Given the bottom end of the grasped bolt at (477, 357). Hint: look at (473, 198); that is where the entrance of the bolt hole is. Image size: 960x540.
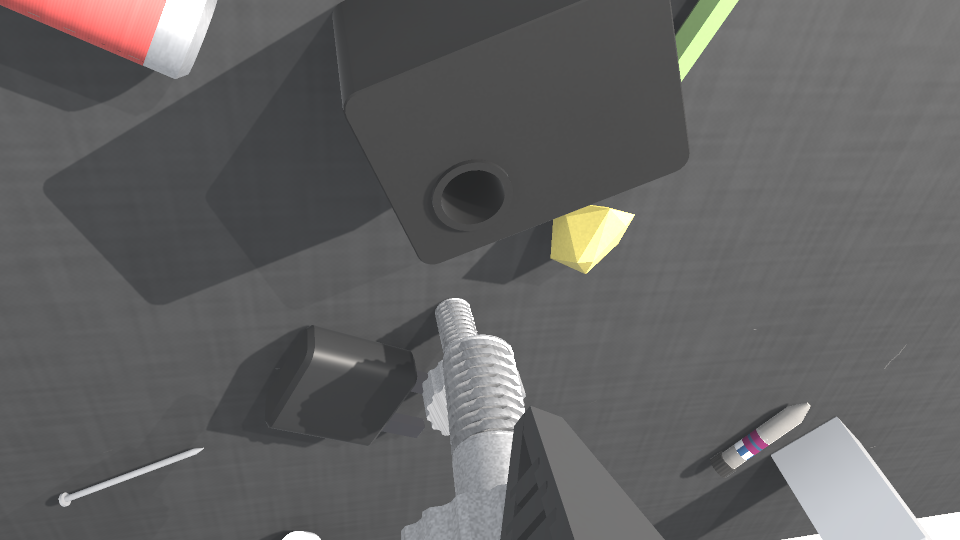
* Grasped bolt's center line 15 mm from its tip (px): (489, 435)

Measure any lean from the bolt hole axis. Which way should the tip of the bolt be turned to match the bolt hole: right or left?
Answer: Left

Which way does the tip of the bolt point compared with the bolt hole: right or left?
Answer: Right
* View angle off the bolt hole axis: 36°
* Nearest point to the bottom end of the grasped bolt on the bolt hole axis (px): (520, 335)

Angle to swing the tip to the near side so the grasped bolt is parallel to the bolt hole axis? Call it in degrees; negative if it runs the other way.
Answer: -1

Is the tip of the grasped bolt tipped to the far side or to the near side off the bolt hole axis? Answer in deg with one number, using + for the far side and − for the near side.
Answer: -1
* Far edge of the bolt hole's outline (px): (480, 222)
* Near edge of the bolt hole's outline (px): (465, 171)

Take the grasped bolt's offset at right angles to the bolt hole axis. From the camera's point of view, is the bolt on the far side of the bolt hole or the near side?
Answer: The far side
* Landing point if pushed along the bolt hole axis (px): (439, 216)
